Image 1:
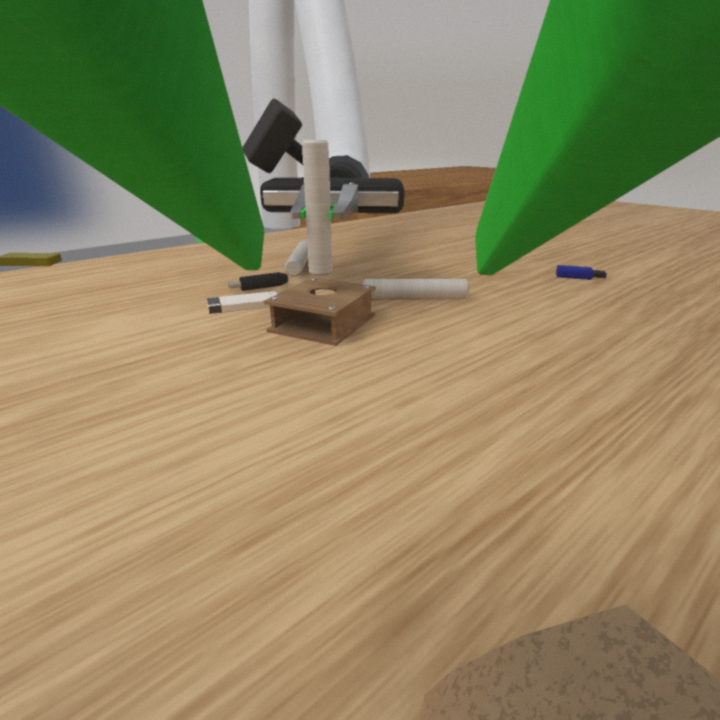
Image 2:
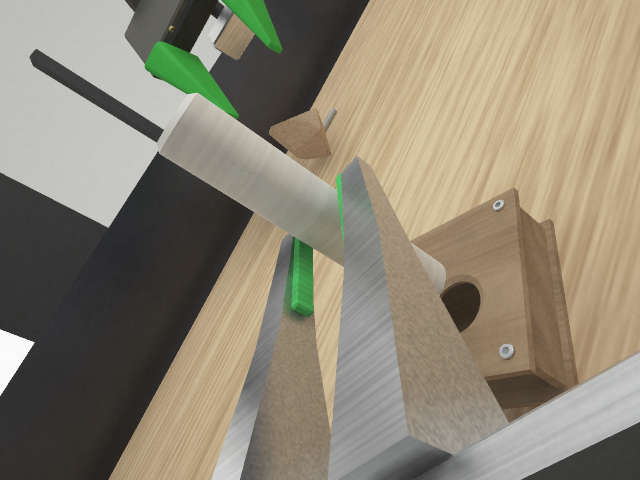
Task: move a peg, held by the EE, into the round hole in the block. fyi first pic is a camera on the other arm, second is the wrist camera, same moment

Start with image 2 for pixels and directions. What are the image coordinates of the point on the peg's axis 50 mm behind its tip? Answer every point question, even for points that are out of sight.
[298, 201]

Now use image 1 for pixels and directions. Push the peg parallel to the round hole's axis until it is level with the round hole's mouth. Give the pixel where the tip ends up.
[321, 290]

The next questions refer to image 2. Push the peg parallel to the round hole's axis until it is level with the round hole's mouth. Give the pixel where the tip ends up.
[454, 304]

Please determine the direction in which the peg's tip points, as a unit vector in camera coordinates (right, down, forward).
[0.78, 0.50, 0.38]

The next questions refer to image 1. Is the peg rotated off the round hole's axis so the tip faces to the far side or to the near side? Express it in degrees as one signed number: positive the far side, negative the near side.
0.0

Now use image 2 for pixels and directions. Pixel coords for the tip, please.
[427, 287]

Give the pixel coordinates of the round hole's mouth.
[452, 306]

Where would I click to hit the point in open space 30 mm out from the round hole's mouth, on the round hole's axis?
[385, 262]

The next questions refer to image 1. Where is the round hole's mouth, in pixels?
[322, 290]

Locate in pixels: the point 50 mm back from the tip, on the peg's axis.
[317, 199]

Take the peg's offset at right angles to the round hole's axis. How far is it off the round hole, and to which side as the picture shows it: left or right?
1 mm to the left

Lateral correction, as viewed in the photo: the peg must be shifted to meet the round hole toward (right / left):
Right

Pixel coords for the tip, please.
[320, 273]

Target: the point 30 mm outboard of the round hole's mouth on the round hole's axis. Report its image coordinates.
[321, 248]

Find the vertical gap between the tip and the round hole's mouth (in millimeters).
12 mm
